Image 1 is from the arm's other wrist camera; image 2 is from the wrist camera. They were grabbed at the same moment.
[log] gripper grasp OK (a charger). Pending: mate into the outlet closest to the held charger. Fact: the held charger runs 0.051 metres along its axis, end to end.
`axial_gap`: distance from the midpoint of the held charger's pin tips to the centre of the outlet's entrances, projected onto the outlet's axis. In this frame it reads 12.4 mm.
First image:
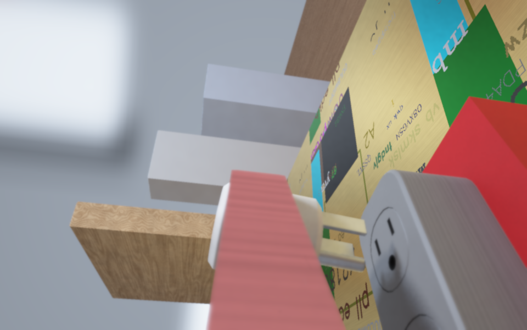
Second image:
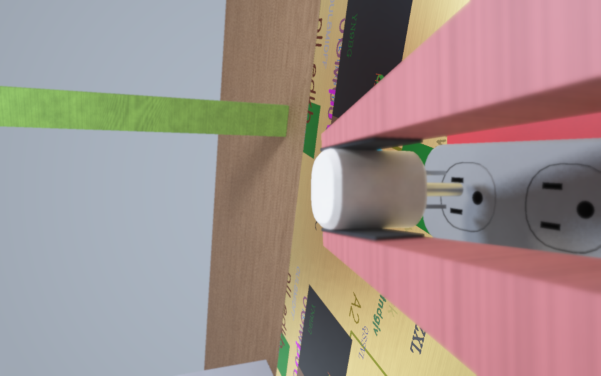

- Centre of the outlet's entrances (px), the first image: (387, 248)
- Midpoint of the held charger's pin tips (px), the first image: (361, 251)
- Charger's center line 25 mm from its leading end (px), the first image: (290, 237)
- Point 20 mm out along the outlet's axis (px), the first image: (334, 244)
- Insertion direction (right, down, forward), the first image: [0.98, 0.11, 0.13]
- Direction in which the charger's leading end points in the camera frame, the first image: [0.98, 0.20, 0.05]
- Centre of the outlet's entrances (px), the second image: (466, 196)
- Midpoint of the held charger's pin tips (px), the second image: (450, 189)
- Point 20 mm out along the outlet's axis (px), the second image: (425, 197)
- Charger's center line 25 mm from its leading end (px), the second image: (389, 189)
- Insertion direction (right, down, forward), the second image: [0.92, -0.01, 0.39]
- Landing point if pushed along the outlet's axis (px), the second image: (475, 189)
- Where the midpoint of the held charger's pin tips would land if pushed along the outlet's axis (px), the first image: (394, 254)
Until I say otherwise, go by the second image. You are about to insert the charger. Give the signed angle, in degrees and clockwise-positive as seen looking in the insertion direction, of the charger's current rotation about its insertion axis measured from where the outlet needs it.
-4°
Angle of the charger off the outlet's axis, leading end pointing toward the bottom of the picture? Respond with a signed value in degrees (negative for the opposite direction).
1
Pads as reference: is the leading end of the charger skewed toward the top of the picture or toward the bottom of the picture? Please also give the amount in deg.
1° down
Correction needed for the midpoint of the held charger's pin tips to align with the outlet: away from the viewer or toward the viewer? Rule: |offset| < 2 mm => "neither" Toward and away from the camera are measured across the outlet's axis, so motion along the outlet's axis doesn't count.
Away
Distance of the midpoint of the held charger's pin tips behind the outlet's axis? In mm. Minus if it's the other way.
-5.0
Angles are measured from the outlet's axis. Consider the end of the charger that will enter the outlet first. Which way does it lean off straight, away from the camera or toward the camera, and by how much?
Toward the camera, 7°
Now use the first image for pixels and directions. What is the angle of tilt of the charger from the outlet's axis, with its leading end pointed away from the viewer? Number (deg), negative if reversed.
-4
